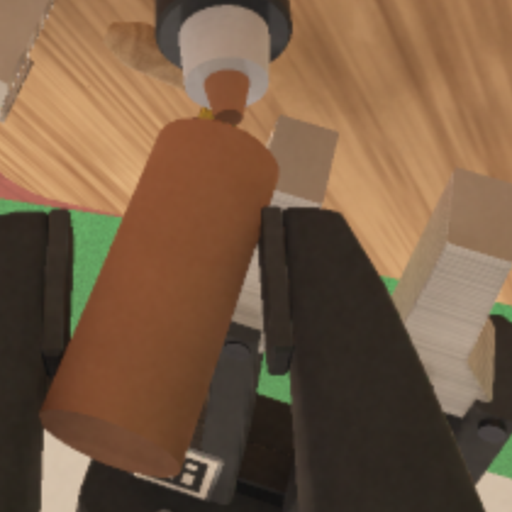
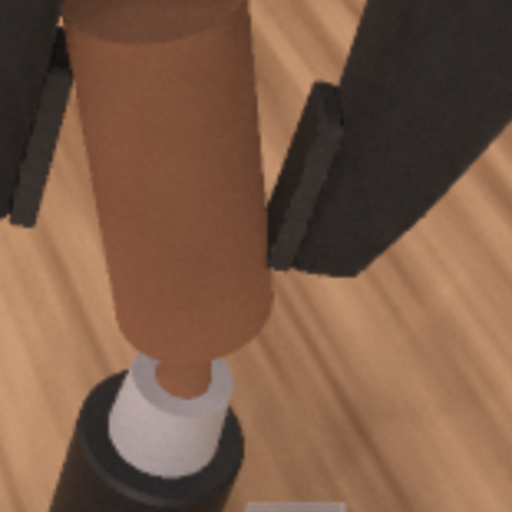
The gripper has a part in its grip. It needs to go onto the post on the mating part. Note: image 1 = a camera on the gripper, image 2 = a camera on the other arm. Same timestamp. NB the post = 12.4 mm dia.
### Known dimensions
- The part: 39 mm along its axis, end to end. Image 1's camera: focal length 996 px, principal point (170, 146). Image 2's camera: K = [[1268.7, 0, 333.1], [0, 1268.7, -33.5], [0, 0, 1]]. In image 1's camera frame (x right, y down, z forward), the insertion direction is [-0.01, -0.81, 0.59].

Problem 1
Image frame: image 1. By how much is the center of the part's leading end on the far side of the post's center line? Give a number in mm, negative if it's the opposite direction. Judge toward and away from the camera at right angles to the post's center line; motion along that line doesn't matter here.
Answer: 0.6
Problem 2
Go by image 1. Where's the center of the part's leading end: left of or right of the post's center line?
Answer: left
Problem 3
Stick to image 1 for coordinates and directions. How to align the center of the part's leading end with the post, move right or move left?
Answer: right
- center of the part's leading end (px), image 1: (218, 156)
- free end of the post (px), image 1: (228, 118)
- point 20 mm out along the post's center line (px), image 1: (237, 253)
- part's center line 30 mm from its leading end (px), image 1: (136, 371)
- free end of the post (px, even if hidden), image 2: (196, 338)
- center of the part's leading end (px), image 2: (195, 303)
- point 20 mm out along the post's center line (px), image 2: (248, 194)
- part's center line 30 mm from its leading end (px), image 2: (164, 69)
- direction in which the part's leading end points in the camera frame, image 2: [0.03, 0.85, 0.53]
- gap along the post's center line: 5.5 mm
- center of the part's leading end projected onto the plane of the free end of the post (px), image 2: (181, 341)
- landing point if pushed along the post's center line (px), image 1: (216, 121)
